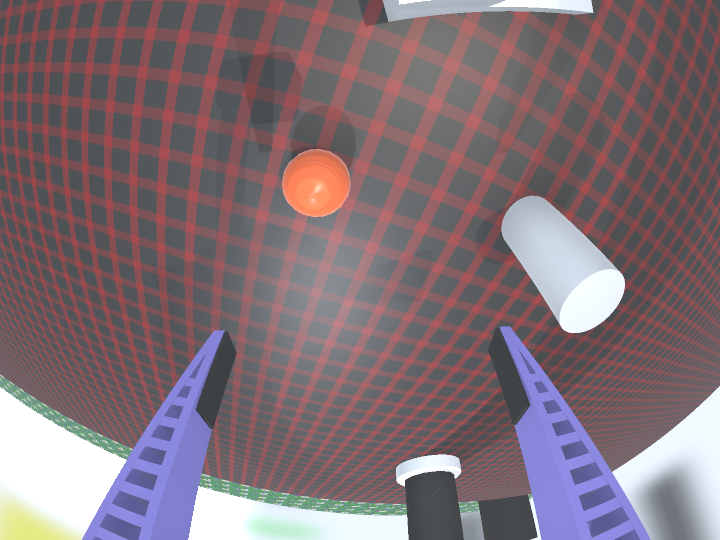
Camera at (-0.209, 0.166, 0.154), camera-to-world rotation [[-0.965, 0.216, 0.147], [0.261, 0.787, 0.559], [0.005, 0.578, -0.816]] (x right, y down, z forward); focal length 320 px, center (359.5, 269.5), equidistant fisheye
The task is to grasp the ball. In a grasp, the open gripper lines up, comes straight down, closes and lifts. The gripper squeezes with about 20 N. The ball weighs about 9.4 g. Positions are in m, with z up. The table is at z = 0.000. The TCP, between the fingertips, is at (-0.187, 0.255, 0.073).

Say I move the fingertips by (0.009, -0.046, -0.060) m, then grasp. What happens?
It's held firmly, and lifts cleanly.

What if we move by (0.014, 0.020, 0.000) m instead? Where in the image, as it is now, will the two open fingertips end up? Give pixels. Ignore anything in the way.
(230, 375) and (459, 375)

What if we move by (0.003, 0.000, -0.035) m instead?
(247, 289) and (463, 286)

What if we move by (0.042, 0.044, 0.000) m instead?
(210, 404) and (405, 411)

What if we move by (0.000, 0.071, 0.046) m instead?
(292, 505) and (504, 492)

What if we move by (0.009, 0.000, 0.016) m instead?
(203, 376) and (481, 376)

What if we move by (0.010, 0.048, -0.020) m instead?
(272, 374) and (461, 371)

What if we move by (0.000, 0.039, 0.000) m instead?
(274, 394) and (488, 388)
